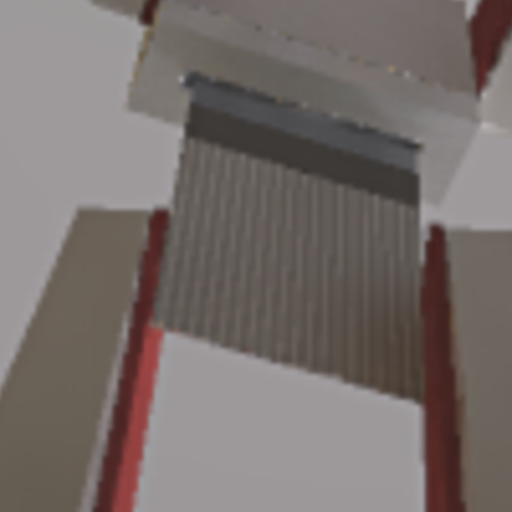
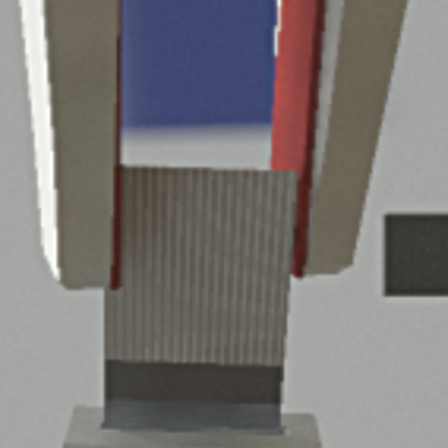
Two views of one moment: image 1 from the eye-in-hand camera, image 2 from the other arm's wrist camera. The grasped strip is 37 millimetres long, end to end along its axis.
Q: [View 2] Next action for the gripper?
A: It's lined up and straight, so push it straight in.
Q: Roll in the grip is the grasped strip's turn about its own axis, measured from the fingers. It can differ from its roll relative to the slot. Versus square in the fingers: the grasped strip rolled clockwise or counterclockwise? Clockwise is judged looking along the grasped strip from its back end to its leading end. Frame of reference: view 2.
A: clockwise
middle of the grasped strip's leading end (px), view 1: (306, 119)
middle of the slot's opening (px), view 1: (303, 116)
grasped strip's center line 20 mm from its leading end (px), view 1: (299, 236)
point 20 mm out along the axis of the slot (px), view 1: (295, 234)
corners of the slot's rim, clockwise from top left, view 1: (187, 71), (421, 146), (414, 160), (181, 87)
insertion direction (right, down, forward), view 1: [0.00, -0.46, 0.89]
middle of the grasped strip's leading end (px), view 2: (192, 425)
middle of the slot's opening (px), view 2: (194, 428)
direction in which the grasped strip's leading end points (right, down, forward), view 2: [-0.04, 0.93, 0.37]
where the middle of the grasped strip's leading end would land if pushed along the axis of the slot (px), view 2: (192, 428)
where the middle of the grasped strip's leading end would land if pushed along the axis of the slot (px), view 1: (306, 116)
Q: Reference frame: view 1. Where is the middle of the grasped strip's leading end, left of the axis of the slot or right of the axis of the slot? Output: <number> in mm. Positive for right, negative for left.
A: 0.3
